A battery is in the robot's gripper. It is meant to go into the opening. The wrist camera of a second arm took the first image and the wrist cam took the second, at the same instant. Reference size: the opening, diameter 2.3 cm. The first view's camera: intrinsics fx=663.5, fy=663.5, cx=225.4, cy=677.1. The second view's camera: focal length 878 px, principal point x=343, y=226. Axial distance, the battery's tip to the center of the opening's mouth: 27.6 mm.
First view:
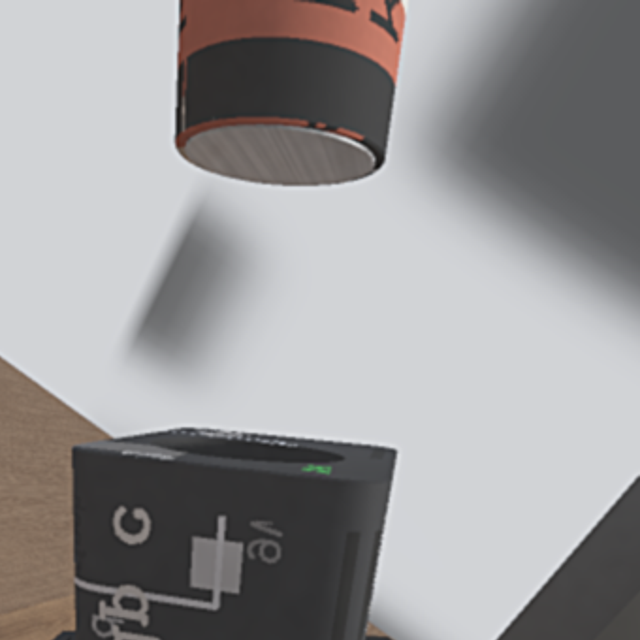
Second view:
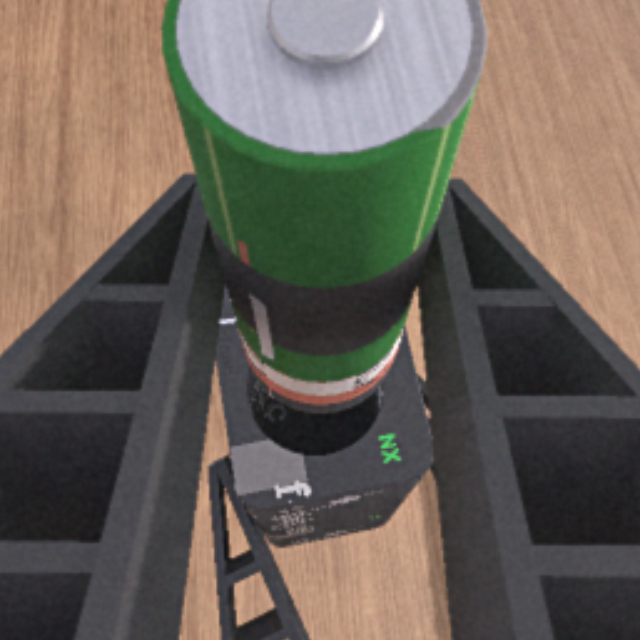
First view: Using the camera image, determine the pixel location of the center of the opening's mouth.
x=247, y=449
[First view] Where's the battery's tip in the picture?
x=279, y=160
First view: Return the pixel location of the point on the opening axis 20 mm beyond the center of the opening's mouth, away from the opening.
x=264, y=249
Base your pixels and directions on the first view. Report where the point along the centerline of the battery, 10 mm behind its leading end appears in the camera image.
x=290, y=29
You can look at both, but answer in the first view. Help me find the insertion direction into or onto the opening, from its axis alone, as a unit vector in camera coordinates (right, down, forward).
[-0.08, 0.91, 0.41]
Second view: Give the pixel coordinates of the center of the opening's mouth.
x=315, y=385
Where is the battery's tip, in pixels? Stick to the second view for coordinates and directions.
x=320, y=337
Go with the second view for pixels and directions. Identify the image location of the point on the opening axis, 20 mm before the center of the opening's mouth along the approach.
x=315, y=352
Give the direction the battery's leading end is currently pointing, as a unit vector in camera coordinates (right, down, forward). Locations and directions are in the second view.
[-0.03, 0.40, 0.91]
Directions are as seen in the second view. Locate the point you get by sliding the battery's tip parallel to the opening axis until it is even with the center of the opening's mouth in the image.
x=319, y=385
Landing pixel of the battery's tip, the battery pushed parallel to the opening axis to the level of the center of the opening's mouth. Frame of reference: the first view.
x=253, y=449
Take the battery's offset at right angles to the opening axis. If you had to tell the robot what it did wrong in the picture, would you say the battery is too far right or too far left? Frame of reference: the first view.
I'd say it's too far right.
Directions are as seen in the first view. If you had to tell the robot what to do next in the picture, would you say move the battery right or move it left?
I'd say move it left.
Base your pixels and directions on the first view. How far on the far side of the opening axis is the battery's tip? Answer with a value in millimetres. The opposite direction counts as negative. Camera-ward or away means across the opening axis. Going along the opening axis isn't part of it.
-0.3
